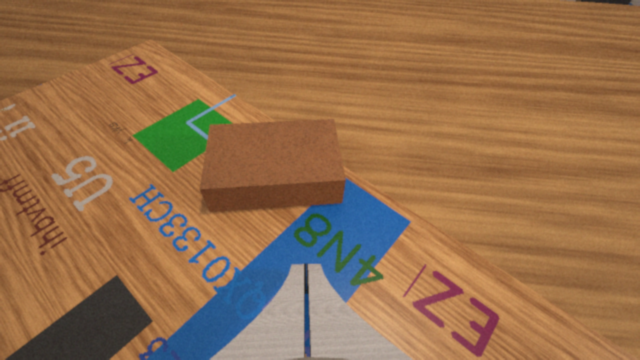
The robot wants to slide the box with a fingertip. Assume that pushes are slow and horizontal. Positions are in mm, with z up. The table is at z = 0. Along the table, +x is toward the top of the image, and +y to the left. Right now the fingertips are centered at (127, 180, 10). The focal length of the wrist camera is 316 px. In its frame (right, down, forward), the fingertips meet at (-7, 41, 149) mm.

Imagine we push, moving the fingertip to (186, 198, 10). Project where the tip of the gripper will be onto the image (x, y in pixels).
(276, 170)

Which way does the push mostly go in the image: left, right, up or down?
up

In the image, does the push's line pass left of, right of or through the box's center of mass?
Through it

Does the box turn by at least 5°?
No
